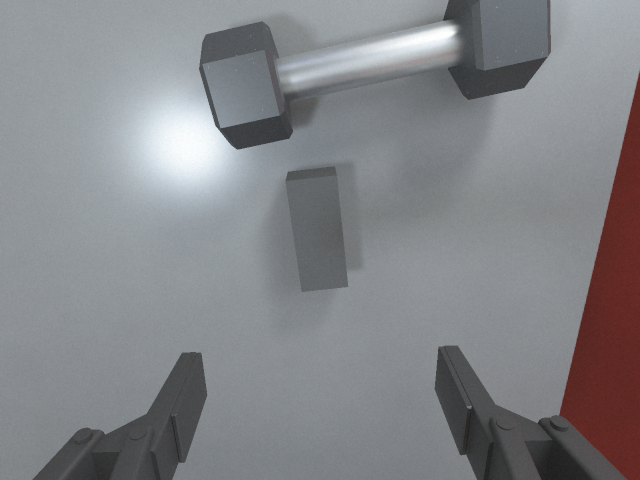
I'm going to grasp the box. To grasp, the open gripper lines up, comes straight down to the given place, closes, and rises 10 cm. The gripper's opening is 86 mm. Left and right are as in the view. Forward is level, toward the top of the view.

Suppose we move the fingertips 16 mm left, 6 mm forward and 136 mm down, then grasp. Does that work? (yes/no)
yes

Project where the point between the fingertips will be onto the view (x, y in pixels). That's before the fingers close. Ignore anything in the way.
(293, 231)

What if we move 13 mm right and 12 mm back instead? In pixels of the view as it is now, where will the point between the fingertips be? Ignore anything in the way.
(354, 395)

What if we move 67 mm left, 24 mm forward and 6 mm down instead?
(136, 307)
